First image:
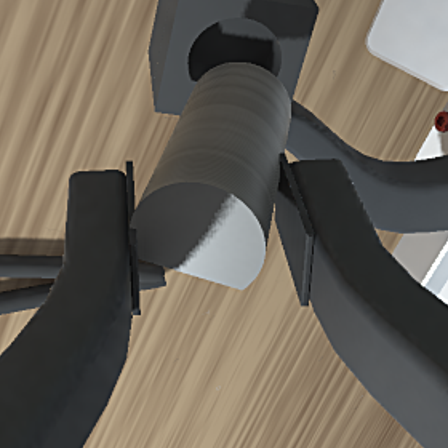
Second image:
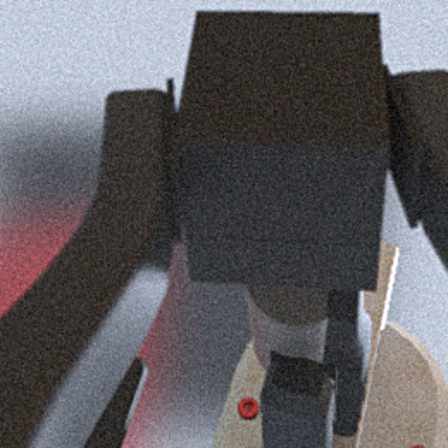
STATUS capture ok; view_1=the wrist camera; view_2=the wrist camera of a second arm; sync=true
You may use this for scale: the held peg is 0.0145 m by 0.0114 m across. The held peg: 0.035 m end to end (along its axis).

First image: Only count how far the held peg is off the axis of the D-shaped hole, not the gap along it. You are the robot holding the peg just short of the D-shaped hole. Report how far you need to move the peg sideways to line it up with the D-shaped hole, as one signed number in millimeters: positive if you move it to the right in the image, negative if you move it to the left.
+1.4 mm
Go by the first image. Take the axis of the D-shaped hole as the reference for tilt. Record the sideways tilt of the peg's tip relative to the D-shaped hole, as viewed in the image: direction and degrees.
Right, 14°
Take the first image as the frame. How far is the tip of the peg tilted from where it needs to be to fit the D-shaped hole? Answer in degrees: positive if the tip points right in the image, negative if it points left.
+14°
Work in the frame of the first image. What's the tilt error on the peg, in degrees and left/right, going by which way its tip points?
14° right
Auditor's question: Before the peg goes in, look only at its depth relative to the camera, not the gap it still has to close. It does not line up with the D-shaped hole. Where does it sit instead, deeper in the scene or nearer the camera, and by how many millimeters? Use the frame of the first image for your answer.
Deeper in the scene, 0.8 mm
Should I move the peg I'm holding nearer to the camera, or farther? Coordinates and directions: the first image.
I should move it nearer.
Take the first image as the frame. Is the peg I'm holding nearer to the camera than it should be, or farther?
It's farther than it should be.
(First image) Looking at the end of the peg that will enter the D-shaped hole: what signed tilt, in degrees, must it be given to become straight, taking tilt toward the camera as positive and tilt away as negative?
9°
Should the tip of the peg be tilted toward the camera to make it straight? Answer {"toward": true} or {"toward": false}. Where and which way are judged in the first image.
{"toward": true}
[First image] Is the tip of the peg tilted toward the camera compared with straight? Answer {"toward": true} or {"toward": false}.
{"toward": false}
